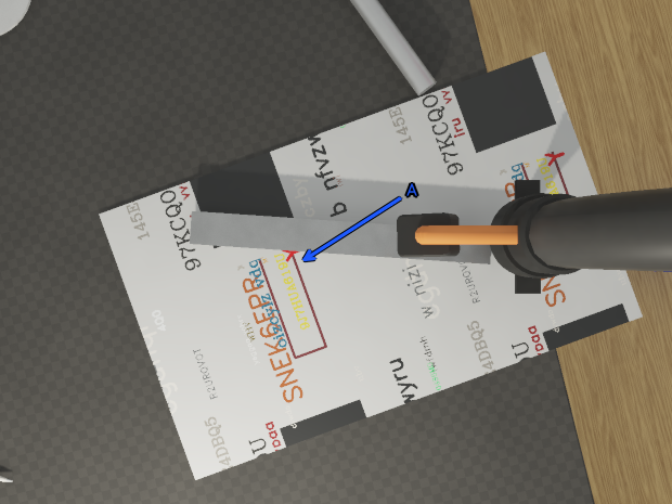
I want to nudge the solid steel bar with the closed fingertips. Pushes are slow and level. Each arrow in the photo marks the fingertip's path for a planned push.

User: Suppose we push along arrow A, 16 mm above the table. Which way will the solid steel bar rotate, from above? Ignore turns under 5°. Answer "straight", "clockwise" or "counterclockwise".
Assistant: straight
